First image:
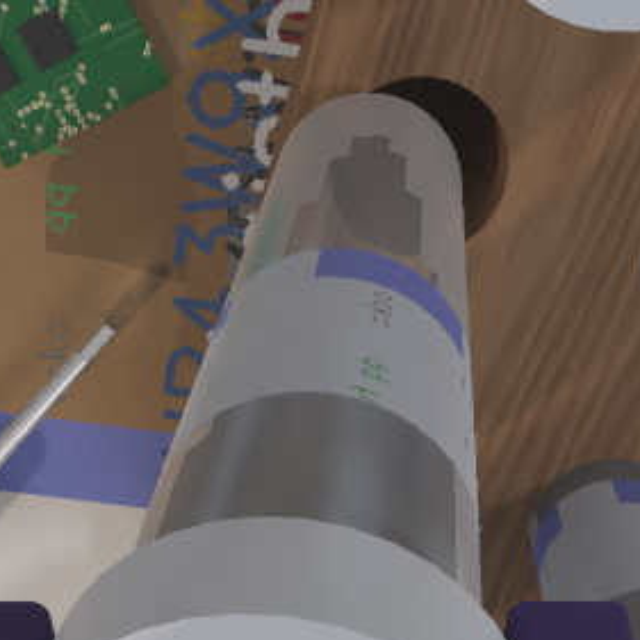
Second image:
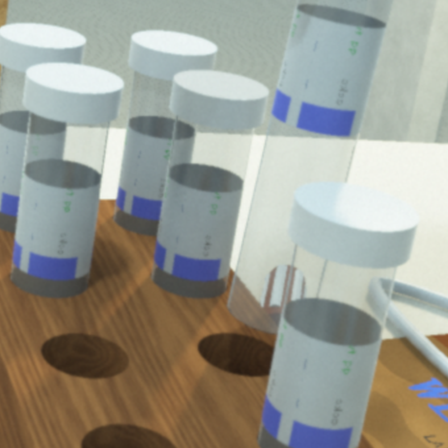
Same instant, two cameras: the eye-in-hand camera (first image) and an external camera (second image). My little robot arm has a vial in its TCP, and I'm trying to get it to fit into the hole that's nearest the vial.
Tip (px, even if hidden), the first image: [368, 186]
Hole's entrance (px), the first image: [418, 169]
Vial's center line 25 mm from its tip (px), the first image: [359, 240]
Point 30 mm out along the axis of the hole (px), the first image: [428, 228]
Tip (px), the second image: [268, 317]
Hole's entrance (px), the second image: [240, 354]
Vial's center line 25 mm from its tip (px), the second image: [284, 249]
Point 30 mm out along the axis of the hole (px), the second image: [255, 273]
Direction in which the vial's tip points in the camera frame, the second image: [-0.17, 0.95, 0.27]
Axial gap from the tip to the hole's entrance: 1.3 cm
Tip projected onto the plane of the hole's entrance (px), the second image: [262, 352]
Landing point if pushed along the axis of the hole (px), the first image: [366, 163]
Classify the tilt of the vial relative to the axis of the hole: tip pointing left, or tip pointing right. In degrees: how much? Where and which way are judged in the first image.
3 degrees right
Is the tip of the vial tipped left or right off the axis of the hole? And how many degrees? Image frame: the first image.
3 degrees right
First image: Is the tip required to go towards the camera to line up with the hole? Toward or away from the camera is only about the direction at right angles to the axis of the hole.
No
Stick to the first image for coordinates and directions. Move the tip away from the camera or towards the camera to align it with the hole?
Away
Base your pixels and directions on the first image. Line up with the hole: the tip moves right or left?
Right
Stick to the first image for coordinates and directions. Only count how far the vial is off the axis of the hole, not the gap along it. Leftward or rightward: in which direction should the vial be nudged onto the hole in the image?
Rightward
